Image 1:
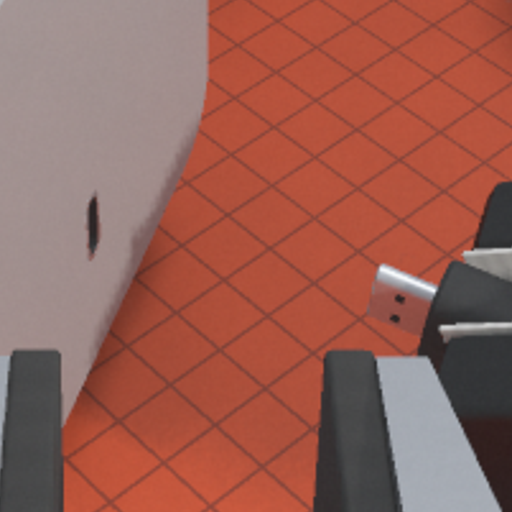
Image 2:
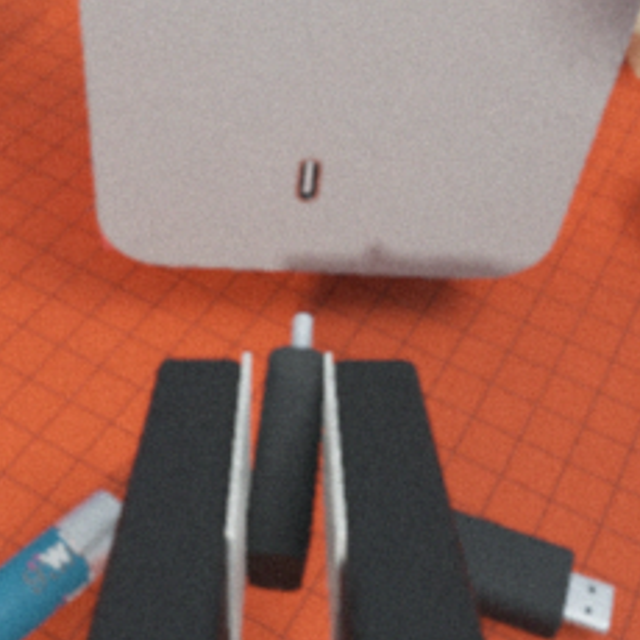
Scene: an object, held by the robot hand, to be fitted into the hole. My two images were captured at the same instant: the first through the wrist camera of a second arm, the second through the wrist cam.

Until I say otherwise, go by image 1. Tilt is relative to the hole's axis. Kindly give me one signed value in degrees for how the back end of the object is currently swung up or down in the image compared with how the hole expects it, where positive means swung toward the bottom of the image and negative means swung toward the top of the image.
+9°
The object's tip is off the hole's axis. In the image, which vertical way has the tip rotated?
Up
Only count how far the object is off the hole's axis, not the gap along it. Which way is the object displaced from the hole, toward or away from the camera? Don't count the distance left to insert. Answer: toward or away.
toward
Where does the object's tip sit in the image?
[373, 289]
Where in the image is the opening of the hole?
[92, 225]
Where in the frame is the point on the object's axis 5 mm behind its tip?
[415, 306]
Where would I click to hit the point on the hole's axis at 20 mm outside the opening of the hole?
[255, 264]
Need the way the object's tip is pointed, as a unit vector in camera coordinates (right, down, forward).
[-0.90, -0.35, 0.25]
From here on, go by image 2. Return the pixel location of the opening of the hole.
[308, 180]
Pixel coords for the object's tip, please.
[303, 330]
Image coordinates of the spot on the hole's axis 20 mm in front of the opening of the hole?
[311, 268]
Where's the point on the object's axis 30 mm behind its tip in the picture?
[278, 532]
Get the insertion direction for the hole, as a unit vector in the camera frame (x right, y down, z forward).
[0.00, -0.73, 0.68]
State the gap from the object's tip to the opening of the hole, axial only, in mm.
34.3 mm
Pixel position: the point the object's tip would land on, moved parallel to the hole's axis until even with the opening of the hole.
[299, 168]
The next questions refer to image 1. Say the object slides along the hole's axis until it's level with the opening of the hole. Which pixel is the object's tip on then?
[86, 221]
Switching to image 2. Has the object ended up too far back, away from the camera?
No
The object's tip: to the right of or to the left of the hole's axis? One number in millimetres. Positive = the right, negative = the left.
-1.5
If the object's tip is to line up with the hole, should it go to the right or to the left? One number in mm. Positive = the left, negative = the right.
-1.5
